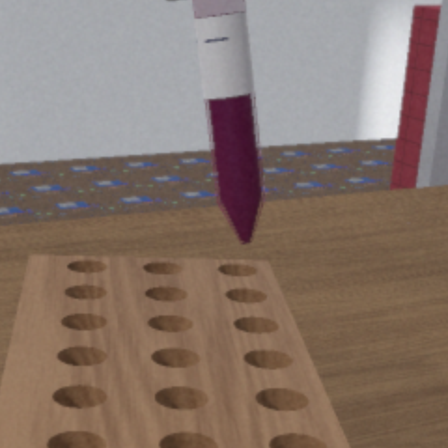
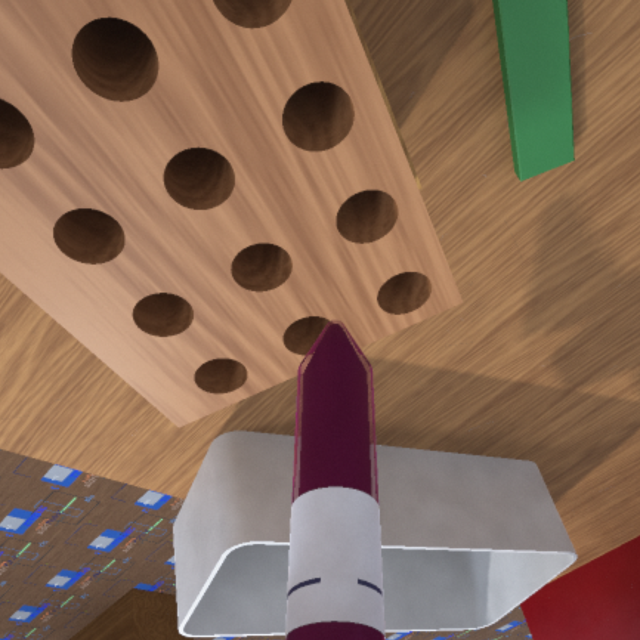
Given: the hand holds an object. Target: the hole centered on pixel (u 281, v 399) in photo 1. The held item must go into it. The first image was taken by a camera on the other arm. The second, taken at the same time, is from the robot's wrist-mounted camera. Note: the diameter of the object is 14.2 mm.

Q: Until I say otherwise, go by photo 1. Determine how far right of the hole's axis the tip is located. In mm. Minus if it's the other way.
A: -14.3

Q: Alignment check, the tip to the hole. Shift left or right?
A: Right

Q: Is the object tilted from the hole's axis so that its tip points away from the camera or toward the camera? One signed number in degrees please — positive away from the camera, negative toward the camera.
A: -3

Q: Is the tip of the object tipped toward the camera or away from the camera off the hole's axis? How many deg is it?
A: Toward, 3°

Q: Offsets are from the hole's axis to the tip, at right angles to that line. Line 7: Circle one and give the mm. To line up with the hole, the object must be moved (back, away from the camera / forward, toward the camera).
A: Forward, toward the camera, 11.7 mm

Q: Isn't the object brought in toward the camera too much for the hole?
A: No

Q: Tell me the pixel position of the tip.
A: x=246, y=242

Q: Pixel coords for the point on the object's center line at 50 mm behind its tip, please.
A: x=226, y=66

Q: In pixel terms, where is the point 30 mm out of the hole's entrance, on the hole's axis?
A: x=290, y=304

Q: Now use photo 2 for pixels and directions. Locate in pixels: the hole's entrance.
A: x=367, y=217

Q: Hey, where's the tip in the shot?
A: x=335, y=326

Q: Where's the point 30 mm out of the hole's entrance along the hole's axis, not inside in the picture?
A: x=396, y=297

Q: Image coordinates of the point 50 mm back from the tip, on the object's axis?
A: x=335, y=553

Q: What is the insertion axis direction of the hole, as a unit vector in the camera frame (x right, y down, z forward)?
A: [-0.19, -0.77, 0.61]

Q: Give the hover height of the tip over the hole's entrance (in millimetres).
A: 44.0 mm

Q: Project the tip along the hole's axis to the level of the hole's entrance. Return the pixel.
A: x=300, y=198

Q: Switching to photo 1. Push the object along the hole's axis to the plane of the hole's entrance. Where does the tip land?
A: x=236, y=379
